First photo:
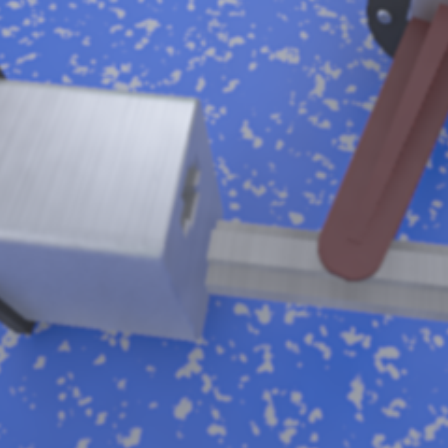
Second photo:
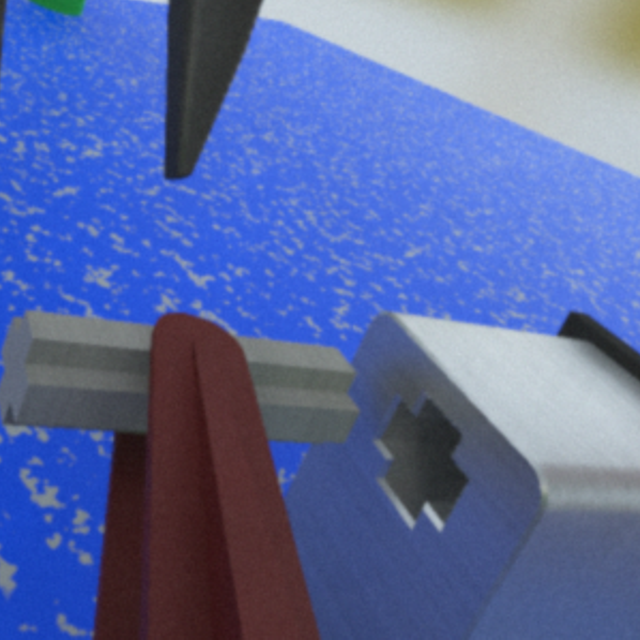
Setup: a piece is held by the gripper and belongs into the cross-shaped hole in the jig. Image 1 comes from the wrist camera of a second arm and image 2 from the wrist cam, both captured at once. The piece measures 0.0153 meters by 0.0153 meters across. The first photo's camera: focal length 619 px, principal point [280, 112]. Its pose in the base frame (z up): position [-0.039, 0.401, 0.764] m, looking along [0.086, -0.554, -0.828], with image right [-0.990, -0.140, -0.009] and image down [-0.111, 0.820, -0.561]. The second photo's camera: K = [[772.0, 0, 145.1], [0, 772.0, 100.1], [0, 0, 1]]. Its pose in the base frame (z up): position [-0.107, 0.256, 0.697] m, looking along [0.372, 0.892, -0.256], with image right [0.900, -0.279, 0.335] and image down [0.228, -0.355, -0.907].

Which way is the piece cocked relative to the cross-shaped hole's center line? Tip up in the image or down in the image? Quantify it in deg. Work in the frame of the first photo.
0.0°

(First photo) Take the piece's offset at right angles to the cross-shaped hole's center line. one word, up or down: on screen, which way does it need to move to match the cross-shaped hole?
up

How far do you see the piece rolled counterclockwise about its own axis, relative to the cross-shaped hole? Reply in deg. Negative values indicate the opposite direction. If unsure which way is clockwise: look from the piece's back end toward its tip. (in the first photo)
0.0

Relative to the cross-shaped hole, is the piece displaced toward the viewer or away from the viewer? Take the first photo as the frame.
Toward the viewer

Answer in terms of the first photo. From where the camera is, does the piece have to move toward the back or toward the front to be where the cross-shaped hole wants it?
back

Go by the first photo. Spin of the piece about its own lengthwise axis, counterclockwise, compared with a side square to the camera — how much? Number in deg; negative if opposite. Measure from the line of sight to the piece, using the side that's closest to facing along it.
-20.1

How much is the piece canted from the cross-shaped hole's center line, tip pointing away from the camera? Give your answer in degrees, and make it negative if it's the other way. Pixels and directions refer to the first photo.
0.0
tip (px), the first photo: [213, 256]
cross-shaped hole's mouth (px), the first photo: [191, 193]
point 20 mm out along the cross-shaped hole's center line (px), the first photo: [271, 202]
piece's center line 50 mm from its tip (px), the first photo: [430, 281]
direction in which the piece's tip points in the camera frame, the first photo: [-0.99, -0.10, 0.08]
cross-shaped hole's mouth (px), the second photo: [417, 458]
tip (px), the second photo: [329, 395]
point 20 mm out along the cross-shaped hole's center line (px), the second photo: [318, 452]
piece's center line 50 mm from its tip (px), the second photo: [64, 371]
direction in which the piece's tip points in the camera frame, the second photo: [0.90, 0.22, 0.39]
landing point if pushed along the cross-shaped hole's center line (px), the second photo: [365, 398]
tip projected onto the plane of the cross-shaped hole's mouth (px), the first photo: [178, 252]

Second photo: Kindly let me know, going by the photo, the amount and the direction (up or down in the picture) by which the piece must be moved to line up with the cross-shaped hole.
Down, 9 mm

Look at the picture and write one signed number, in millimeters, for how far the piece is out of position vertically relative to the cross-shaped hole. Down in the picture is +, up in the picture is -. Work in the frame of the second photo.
-9 mm

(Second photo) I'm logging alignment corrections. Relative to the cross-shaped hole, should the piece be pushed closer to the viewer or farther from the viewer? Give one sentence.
It should be pushed closer to the viewer.

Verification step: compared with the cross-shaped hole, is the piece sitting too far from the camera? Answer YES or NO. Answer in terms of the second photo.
YES
